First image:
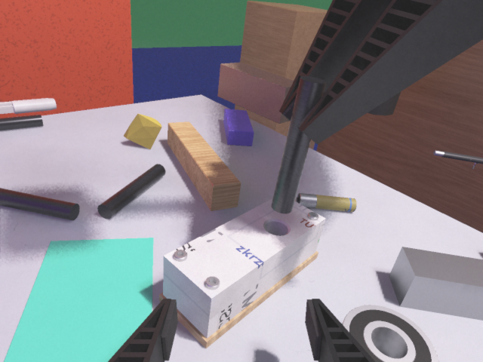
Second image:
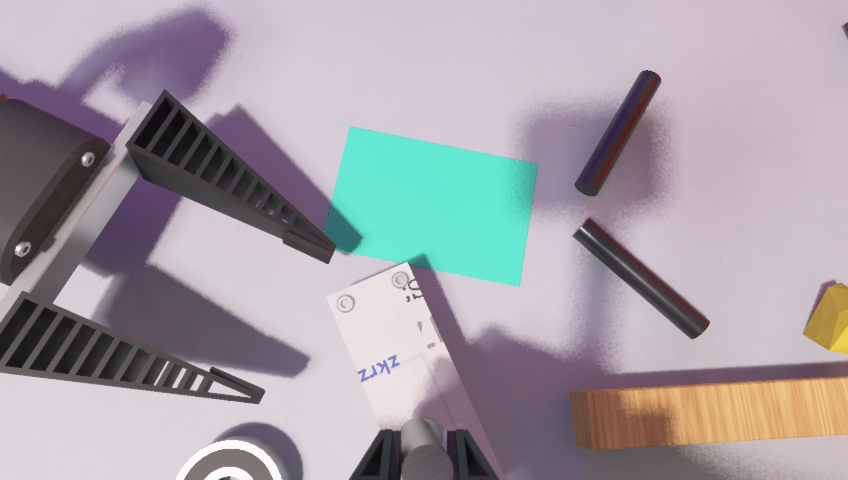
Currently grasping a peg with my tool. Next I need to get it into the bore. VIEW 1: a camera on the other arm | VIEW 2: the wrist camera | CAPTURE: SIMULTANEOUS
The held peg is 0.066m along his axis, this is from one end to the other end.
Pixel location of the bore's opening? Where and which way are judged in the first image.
(277, 227)
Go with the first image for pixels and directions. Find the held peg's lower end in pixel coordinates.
(281, 207)
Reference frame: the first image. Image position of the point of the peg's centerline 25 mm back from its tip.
(292, 164)
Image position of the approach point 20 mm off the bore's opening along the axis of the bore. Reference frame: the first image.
(283, 196)
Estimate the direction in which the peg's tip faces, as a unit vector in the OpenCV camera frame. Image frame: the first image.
[-0.15, 0.86, 0.49]
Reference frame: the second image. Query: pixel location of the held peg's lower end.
(416, 435)
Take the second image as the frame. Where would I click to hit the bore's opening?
(425, 438)
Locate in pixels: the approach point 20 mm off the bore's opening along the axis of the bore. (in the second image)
(429, 444)
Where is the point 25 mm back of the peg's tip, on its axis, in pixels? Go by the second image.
(419, 445)
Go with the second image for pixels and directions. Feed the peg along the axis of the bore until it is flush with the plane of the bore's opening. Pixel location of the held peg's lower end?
(414, 431)
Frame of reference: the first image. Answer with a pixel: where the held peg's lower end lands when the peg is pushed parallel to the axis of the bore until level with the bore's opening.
(276, 232)
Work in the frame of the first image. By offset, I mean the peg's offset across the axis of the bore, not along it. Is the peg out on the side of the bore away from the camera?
No
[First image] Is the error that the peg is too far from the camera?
No
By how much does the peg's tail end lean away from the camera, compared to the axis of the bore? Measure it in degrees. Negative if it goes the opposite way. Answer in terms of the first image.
1
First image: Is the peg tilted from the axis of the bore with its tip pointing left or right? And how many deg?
1° left
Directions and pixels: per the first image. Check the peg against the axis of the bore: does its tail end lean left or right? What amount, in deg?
1° right
